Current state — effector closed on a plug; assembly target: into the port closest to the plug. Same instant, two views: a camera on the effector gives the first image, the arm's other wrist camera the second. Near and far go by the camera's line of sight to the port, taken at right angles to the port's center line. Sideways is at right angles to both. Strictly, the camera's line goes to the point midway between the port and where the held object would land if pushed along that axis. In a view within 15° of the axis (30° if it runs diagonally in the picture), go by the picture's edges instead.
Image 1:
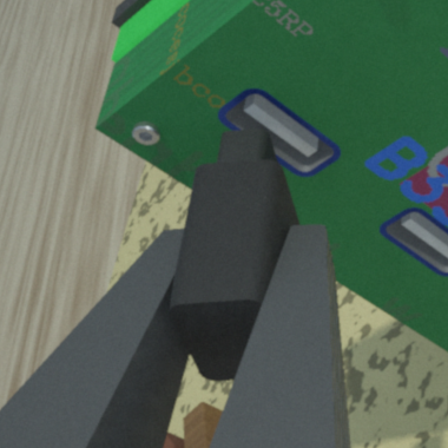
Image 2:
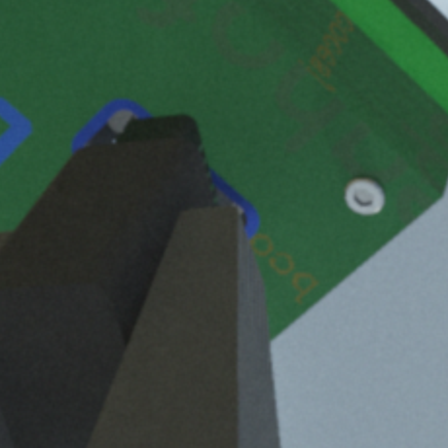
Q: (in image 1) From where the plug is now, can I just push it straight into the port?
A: No. Roll the plug 36 degrees counterclockwise, as seen from its rear end. Shift the plug 2.9 mm right and 2.7 mm to the near side. Then push it straight in.
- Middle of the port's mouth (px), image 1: (280,134)
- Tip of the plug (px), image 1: (256,167)
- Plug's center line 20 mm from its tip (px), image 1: (242,268)
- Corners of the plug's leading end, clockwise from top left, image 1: (219,130), (267,126), (290,202), (246,205)
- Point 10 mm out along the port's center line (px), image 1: (275,180)
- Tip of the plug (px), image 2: (181,192)
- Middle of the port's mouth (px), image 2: (166,185)
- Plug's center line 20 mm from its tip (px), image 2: (114,300)
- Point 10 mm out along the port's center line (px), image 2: (135,233)
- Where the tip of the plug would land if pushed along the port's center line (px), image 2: (196,167)
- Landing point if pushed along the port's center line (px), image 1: (260,143)
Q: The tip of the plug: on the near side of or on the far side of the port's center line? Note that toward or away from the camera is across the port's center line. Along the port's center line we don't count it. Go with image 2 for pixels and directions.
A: Near side
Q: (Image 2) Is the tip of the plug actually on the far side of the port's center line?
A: No
